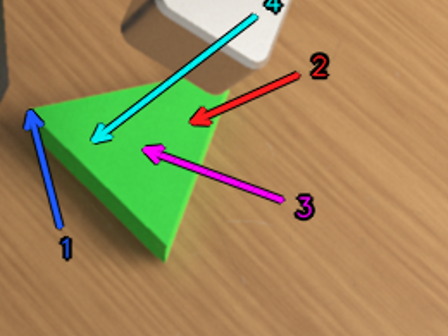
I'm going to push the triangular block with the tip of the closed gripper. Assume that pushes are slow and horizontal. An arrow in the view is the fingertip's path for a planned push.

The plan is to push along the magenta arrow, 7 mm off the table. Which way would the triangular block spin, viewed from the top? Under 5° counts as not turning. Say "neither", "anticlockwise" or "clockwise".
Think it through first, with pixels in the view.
The push goes from [281, 199] to [146, 149].
In the view, it goes mostly left.
The center of mass is at [142, 148].
The push's line passes through the center of mass.
Pushing left, through the center of mass, slides it with almost no turn.
Answer: neither
